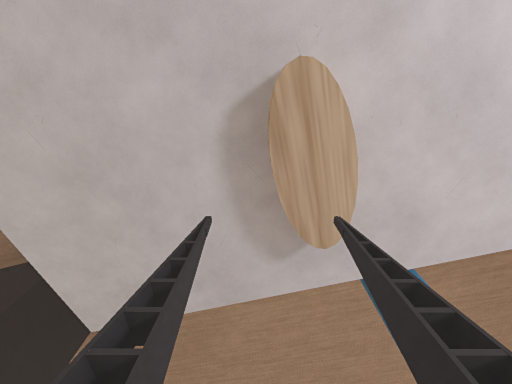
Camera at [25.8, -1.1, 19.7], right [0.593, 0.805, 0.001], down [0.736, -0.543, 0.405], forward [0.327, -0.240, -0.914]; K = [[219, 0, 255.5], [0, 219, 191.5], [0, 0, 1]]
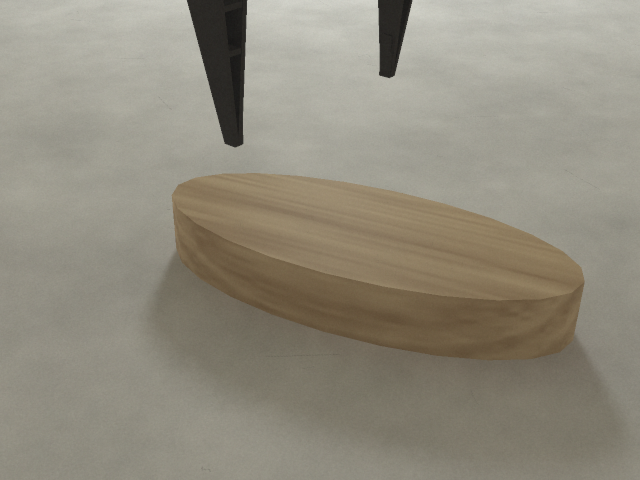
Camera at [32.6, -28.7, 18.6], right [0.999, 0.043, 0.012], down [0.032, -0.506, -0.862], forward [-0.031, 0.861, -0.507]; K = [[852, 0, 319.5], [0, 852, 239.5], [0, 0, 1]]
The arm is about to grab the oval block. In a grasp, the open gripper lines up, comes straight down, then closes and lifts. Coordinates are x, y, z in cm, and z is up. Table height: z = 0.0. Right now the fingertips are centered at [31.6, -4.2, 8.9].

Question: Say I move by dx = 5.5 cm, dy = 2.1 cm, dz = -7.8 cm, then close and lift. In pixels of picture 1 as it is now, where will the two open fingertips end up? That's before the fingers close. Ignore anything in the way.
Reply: [281, 205] and [353, 205]

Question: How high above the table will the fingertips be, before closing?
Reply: 1.1 cm

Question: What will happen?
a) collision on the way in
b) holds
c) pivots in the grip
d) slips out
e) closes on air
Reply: b

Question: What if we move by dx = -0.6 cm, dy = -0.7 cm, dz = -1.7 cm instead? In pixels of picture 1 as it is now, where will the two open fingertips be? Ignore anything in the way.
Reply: [202, 204] and [311, 205]

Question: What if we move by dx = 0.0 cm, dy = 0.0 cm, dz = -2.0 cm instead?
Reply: [217, 203] and [323, 203]

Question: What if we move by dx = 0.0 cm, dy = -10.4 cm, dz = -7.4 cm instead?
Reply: [146, 234] and [216, 234]

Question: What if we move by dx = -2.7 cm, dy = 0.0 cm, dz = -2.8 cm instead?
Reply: [192, 168] and [300, 168]

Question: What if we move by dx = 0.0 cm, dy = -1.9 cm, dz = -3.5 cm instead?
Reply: [201, 207] and [296, 207]

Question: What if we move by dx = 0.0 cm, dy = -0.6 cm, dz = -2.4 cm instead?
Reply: [211, 205] and [314, 205]

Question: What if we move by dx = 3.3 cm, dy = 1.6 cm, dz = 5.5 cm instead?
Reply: [274, 335] and [460, 335]

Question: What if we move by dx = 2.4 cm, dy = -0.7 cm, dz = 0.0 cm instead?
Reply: [229, 252] and [342, 252]
